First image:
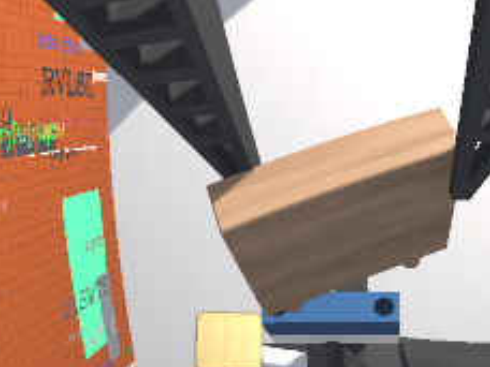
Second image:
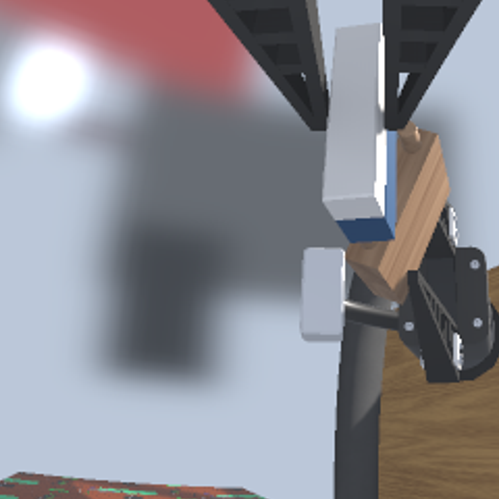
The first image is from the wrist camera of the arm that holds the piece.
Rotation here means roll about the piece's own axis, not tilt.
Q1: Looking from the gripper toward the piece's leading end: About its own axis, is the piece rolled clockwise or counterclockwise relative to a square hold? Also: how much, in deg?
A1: Counterclockwise, 23°
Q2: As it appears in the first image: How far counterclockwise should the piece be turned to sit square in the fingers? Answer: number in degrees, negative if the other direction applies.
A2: -23
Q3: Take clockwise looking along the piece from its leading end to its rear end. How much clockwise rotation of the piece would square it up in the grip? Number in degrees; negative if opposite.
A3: -23
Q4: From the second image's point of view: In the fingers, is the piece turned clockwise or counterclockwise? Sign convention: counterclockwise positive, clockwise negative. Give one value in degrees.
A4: -23
